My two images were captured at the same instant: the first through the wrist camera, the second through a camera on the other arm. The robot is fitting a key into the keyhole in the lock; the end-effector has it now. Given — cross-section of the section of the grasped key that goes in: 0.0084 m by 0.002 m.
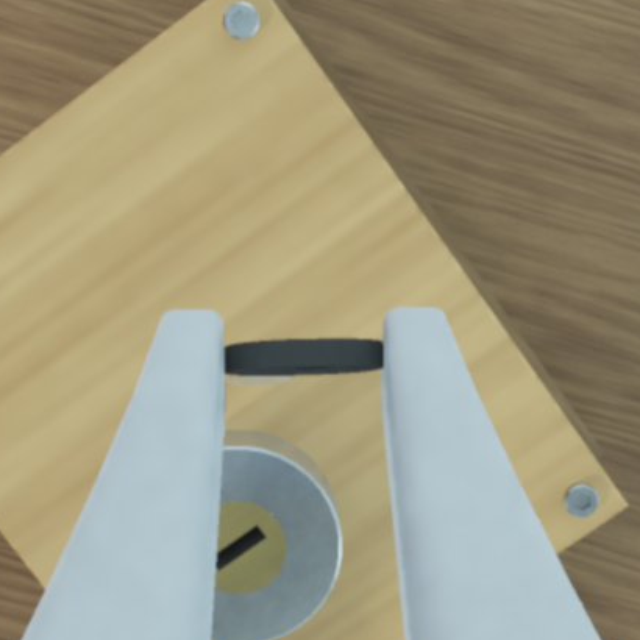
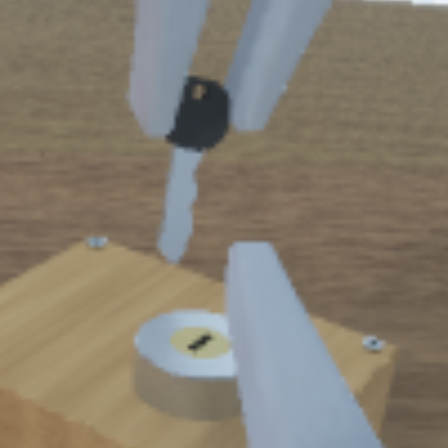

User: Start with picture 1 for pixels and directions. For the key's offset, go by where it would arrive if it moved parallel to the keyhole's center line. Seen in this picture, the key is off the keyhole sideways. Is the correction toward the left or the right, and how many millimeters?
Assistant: Toward the left, 2.7 mm
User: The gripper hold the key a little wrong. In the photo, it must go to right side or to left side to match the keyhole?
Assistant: Left side
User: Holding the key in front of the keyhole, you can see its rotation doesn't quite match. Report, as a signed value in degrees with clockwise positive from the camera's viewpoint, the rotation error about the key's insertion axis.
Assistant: +35.3 degrees
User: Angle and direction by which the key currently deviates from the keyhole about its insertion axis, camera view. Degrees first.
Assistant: 35.3° clockwise
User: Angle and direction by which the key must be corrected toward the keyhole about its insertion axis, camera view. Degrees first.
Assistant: 35.3° counterclockwise
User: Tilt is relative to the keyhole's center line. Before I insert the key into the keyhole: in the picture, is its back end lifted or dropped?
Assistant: Lifted
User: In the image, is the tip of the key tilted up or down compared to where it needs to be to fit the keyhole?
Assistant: down
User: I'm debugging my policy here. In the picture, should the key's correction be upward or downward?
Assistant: Downward
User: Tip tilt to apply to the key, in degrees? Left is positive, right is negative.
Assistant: -10.2°
